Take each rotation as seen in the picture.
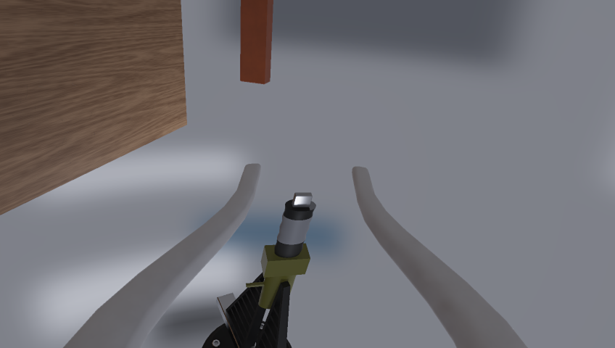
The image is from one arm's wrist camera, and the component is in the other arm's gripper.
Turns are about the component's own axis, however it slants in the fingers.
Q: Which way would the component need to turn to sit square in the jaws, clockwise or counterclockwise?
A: counterclockwise
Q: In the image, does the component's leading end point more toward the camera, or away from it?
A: toward
